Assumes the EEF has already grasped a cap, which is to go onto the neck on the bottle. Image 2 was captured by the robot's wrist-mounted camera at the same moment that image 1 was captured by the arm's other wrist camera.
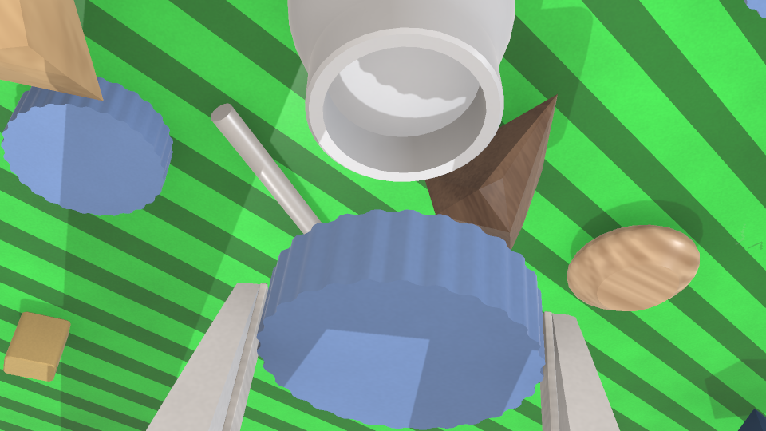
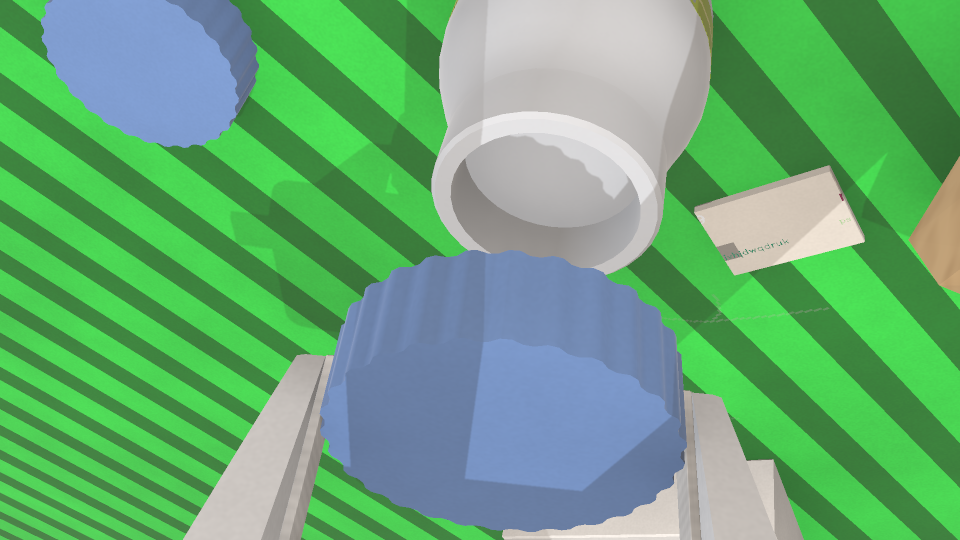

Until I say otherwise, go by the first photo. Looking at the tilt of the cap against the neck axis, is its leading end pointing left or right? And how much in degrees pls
right, 6°

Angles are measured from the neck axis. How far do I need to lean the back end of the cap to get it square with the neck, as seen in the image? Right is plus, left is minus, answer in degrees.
6°

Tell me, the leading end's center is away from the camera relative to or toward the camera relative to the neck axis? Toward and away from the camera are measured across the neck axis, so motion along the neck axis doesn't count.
away

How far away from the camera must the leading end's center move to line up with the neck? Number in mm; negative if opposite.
-7.8
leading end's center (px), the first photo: [404, 298]
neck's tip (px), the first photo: [404, 115]
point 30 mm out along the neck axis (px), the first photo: [407, 232]
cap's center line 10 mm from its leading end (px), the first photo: [399, 350]
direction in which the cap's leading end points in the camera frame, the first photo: [0.10, -0.75, 0.66]
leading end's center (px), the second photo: [508, 365]
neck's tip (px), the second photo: [544, 207]
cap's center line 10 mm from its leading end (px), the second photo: [501, 430]
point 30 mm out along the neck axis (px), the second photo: [513, 350]
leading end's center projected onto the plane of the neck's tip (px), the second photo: [549, 173]
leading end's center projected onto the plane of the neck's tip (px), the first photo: [400, 144]
